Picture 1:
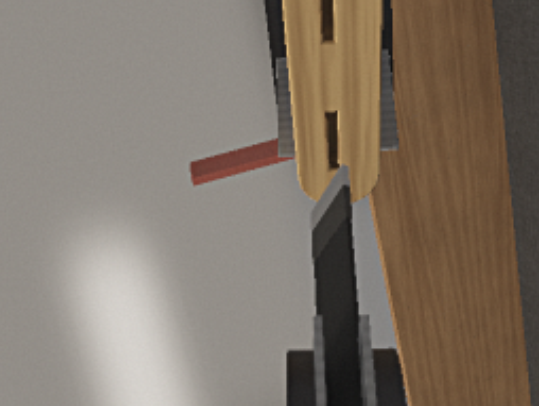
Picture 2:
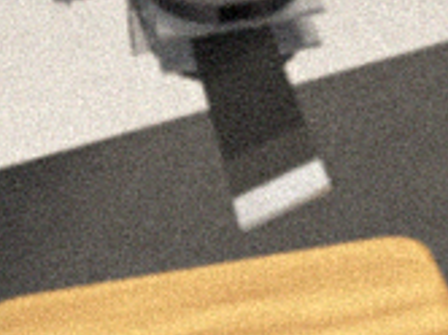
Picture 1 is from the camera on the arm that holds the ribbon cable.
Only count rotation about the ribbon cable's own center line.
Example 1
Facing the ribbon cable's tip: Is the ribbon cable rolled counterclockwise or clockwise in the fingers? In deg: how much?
Counterclockwise, 24.4°
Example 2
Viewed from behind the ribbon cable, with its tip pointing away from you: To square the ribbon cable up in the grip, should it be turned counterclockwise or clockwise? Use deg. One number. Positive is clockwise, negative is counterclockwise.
-24.4
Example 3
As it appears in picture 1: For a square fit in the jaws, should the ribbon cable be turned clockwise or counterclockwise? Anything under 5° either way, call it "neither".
Counterclockwise
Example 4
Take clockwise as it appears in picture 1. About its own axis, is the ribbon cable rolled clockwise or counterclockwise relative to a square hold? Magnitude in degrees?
Clockwise, 24.4°
